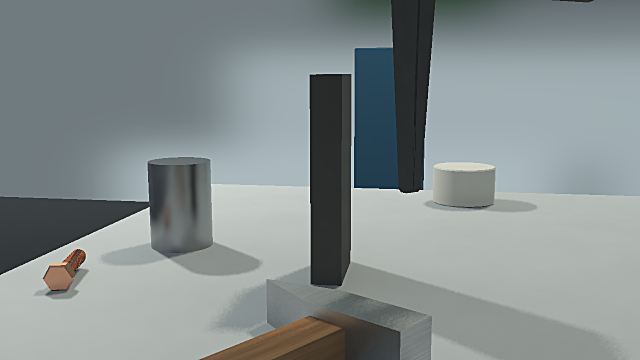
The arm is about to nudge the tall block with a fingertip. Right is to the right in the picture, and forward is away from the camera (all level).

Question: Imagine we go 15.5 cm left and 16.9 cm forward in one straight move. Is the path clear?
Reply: No
